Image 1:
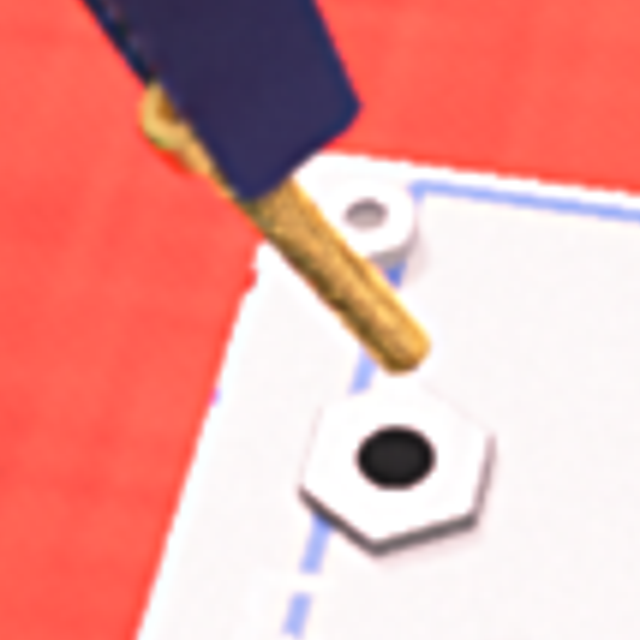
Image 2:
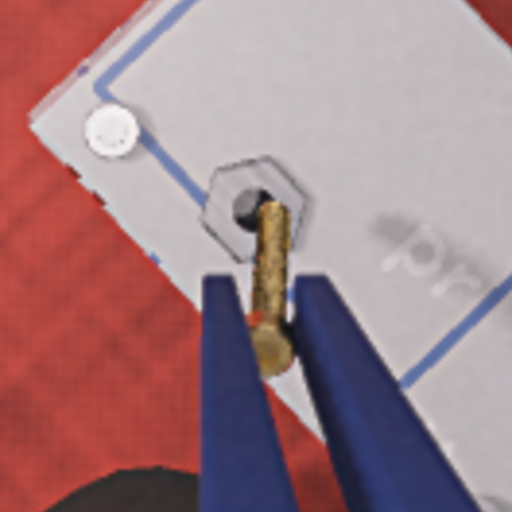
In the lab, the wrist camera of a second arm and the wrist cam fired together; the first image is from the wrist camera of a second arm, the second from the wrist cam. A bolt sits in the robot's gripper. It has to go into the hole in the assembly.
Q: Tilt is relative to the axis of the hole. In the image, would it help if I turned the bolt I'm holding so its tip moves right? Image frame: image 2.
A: No
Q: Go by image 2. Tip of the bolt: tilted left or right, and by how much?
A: Right by 10°
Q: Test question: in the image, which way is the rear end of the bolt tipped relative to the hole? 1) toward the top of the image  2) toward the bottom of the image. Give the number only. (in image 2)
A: 2
